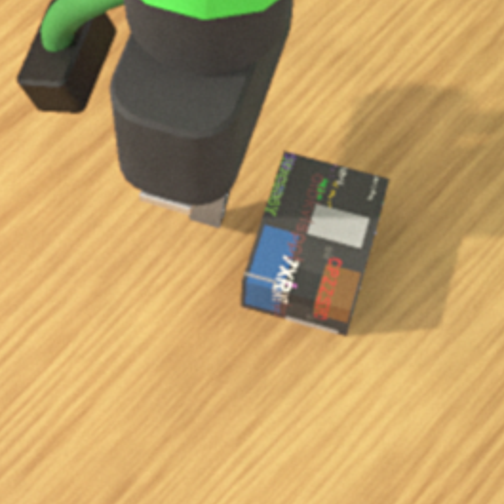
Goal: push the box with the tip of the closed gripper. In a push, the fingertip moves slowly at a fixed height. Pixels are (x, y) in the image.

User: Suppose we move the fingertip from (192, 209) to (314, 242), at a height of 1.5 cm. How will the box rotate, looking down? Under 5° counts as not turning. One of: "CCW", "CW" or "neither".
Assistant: neither
